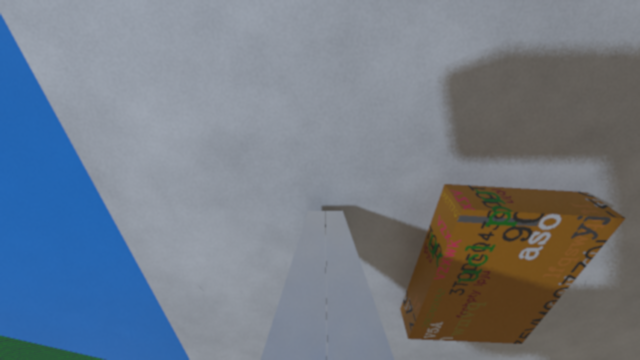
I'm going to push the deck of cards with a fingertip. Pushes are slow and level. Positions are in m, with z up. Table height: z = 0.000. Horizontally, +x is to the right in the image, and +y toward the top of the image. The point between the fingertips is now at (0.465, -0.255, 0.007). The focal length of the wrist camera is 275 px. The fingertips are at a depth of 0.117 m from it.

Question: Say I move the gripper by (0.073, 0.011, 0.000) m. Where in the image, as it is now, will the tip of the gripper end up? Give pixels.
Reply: (508, 202)

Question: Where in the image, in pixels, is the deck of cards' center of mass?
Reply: (487, 273)

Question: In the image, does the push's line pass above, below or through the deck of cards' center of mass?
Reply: Above it

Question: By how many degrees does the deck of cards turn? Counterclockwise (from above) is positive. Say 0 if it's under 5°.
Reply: -30

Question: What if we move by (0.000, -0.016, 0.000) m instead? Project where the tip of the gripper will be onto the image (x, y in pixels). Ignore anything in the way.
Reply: (325, 249)
